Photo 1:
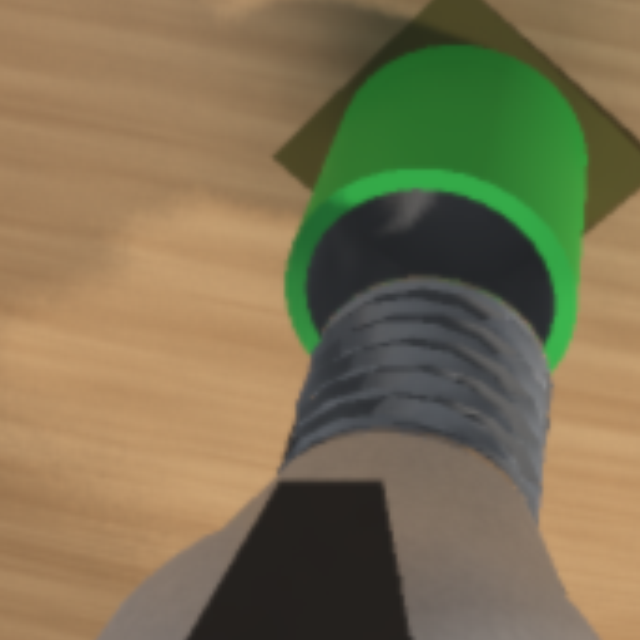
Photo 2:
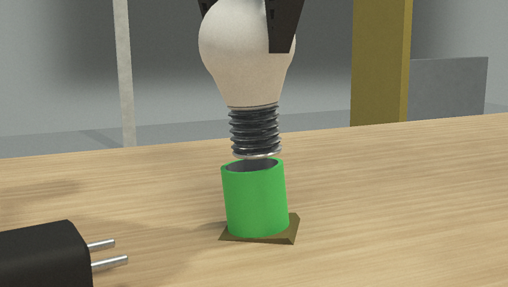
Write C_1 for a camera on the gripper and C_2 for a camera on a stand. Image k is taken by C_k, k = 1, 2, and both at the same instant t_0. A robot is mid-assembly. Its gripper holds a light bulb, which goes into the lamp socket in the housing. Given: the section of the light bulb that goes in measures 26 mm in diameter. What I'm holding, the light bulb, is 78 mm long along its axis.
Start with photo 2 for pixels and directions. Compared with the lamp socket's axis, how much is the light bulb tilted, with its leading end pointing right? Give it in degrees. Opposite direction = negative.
-1
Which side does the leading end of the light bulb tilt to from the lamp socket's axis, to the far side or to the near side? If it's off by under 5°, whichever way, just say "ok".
ok
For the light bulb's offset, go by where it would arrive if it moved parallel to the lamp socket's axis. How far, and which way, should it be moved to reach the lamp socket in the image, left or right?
3.4 mm left
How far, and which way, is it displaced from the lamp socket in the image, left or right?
3.4 mm right
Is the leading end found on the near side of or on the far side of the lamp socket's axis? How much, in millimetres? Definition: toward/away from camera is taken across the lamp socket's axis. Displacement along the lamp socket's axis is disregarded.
3.3 mm to the near side
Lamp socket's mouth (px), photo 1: (429, 301)
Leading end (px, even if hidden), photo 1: (433, 371)
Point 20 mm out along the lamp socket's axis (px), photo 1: (404, 411)
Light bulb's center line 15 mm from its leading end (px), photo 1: (415, 463)
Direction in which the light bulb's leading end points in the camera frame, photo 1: [0.08, -0.52, 0.85]
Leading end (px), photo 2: (257, 153)
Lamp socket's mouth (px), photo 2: (251, 164)
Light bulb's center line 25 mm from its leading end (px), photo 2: (252, 103)
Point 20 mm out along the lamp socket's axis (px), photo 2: (247, 126)
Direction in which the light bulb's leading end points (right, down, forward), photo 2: [0.09, 0.97, 0.23]
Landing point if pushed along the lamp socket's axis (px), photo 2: (258, 165)
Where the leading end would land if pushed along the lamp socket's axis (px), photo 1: (440, 337)
